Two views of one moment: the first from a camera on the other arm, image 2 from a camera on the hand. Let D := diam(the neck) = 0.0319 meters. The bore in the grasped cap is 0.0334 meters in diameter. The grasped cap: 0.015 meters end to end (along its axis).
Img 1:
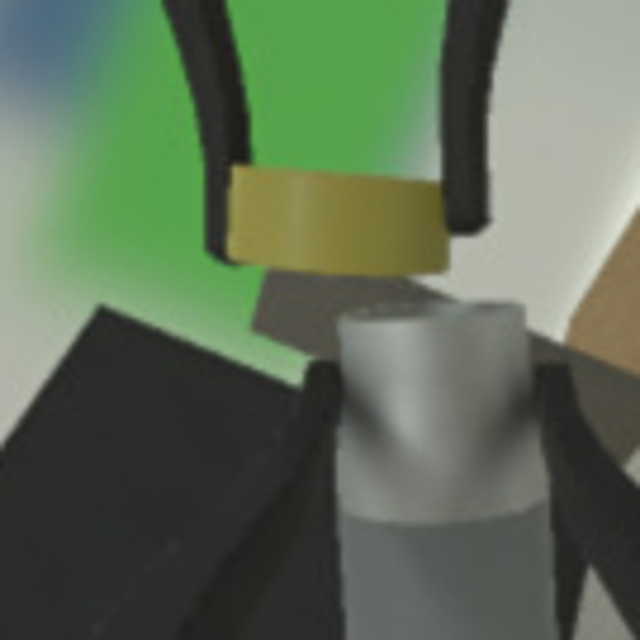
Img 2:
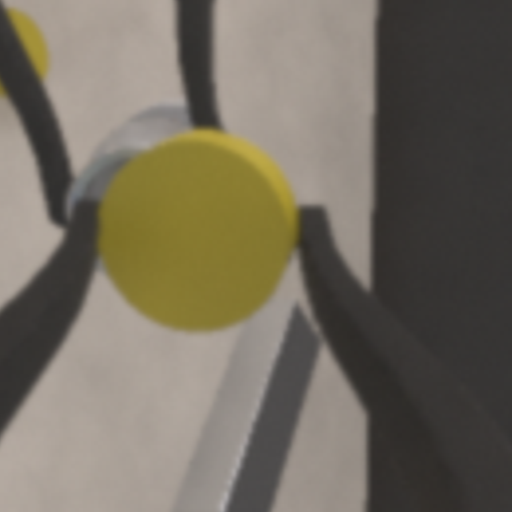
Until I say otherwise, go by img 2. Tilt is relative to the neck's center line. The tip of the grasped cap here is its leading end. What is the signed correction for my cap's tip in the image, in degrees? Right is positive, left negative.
-8.1°
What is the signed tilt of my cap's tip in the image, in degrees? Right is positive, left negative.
8.1°
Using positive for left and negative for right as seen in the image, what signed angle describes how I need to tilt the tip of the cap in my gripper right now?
8.1°
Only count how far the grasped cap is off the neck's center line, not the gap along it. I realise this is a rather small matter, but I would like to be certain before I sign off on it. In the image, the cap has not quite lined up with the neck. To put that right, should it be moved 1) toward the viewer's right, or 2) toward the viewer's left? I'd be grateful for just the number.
2
